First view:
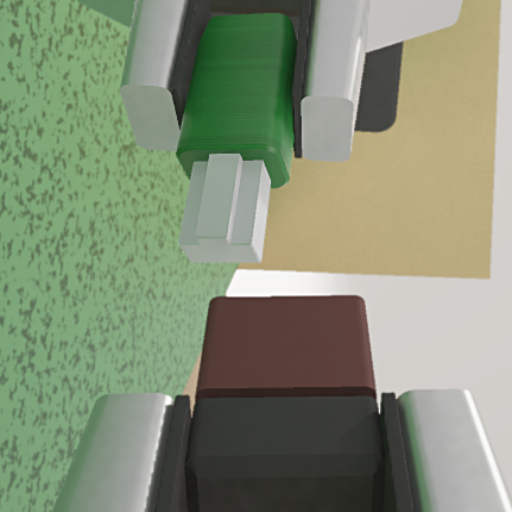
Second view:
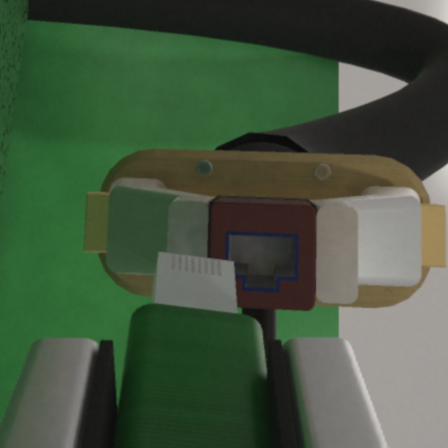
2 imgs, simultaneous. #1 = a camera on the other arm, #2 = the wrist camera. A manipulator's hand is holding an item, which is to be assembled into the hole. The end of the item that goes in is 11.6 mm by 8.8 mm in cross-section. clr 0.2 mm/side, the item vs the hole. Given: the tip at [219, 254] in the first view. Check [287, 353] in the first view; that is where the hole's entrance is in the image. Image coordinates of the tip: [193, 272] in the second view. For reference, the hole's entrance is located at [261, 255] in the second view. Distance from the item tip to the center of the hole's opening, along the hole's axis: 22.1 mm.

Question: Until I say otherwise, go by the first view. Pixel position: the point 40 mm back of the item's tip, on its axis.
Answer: [251, 52]
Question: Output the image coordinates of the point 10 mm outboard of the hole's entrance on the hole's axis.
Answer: [288, 304]
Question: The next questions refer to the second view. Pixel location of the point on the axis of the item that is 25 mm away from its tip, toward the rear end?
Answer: [191, 405]
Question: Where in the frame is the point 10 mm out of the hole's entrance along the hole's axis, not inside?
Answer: [261, 263]
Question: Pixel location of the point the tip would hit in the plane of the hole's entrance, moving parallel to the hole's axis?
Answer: [204, 254]
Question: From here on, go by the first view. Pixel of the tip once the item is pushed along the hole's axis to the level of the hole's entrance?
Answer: [205, 353]
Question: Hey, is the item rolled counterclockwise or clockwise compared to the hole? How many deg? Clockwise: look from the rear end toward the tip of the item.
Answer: Clockwise, 8.7°
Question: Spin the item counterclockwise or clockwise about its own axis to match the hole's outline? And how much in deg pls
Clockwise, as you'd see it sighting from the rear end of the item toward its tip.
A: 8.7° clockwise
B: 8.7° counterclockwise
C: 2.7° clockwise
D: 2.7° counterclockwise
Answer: B
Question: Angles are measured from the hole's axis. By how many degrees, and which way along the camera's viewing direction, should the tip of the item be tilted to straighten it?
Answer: 30.6° toward the camera
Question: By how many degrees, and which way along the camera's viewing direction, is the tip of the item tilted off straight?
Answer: 30.6° away from the camera
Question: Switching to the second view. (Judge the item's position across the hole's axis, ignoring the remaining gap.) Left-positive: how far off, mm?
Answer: 11 mm
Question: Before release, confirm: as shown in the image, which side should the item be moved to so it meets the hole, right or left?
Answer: Right
